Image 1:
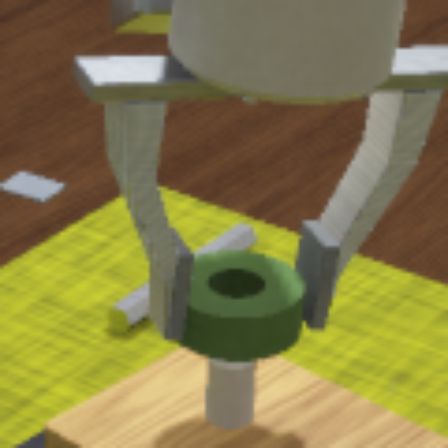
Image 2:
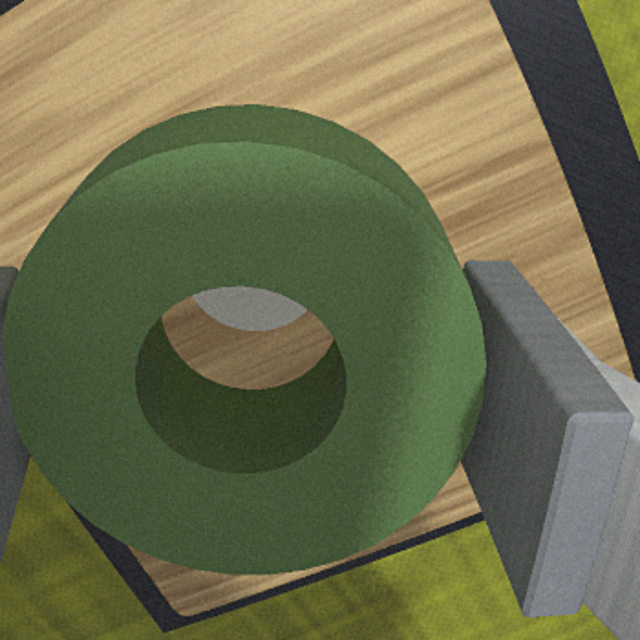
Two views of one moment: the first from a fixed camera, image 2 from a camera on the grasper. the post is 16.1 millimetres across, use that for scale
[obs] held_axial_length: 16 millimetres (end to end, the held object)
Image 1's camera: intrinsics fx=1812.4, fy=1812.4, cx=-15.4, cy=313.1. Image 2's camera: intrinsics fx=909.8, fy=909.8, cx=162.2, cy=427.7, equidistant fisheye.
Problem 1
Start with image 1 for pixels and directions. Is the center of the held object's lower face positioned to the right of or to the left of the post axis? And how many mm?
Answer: 0 mm

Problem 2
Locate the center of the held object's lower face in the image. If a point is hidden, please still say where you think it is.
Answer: (234, 326)

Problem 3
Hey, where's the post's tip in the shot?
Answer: (232, 355)

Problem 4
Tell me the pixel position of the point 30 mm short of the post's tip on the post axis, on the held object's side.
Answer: (235, 276)

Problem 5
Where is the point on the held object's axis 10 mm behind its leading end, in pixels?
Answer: (235, 299)

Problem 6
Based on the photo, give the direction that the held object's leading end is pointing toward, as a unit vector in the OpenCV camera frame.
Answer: [0.03, 0.86, 0.52]

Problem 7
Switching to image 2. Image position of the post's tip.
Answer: (253, 266)

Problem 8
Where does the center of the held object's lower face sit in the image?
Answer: (249, 310)

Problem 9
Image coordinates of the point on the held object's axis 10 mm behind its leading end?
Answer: (244, 353)

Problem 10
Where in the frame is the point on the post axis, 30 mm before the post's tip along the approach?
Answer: (235, 394)

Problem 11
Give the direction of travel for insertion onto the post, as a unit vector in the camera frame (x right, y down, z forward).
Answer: [0.14, -0.51, 0.85]

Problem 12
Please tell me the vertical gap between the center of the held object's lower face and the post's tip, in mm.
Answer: 11

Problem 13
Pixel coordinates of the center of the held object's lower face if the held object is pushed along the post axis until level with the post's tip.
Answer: (255, 270)

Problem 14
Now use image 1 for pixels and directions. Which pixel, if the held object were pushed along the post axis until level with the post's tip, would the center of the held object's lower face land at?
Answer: (233, 356)

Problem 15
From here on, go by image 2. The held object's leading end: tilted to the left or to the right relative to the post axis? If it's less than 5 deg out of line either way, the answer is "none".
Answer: none
